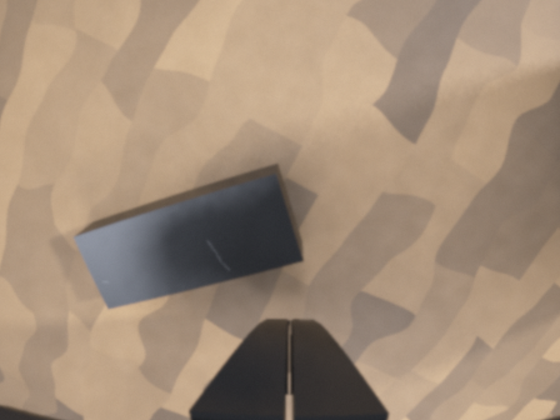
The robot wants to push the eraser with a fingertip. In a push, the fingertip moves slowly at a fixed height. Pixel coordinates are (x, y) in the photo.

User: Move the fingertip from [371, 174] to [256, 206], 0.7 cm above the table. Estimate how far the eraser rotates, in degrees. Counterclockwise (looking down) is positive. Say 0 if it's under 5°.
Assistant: 0
